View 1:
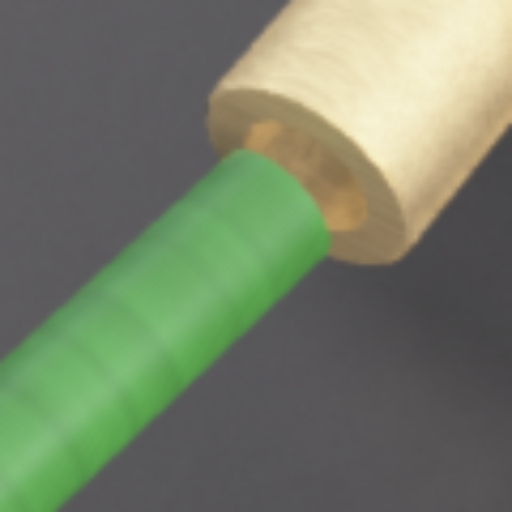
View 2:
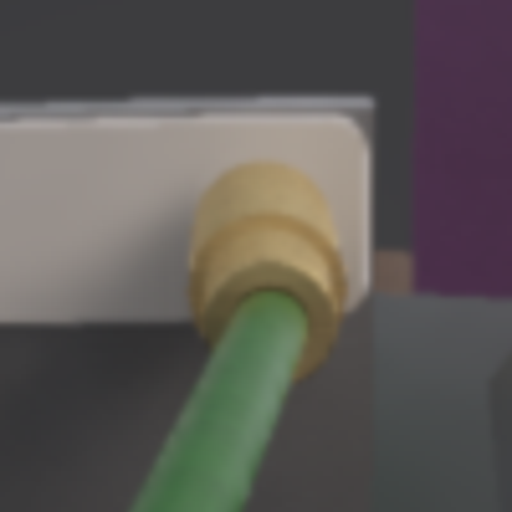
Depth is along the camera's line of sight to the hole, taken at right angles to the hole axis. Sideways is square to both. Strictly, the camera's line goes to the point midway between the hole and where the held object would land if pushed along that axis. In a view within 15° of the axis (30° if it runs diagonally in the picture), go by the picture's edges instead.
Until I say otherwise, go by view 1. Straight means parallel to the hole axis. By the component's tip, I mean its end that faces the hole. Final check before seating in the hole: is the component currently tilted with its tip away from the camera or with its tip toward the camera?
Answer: It is tilted with its tip 3.6° toward the camera.
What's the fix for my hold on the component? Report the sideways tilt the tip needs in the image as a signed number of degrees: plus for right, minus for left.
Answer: -6.5°
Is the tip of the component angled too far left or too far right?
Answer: Too far right
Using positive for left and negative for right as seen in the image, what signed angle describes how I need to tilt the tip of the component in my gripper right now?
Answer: 6.5°
